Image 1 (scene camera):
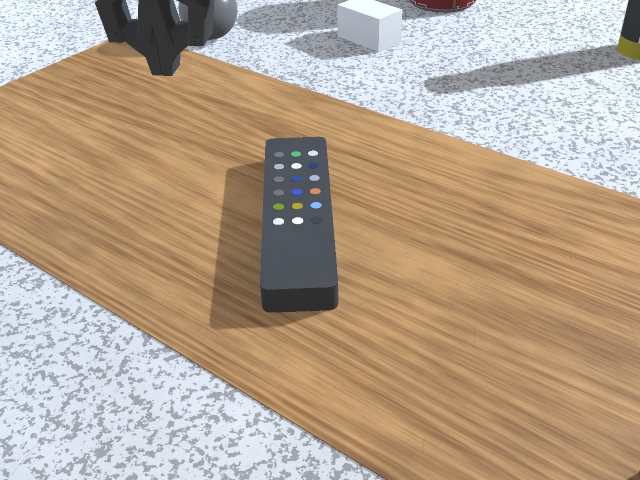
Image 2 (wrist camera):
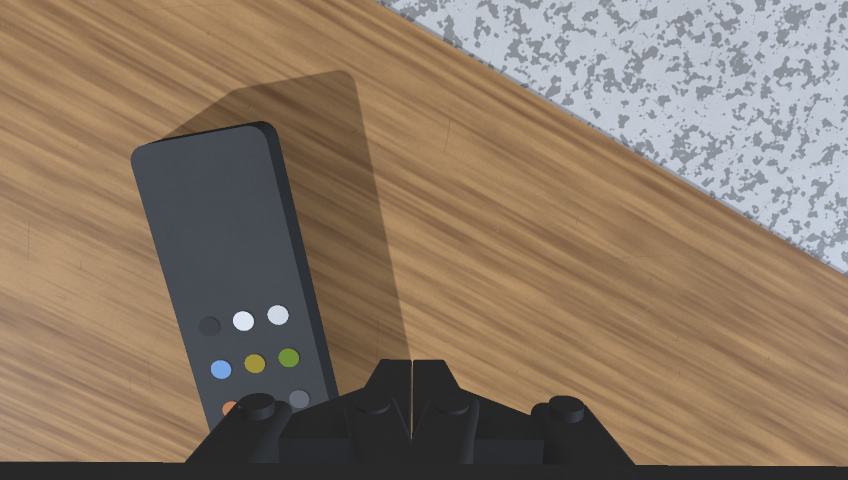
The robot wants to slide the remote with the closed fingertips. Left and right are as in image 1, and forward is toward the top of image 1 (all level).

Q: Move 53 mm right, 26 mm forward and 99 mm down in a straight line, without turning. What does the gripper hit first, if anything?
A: Nothing
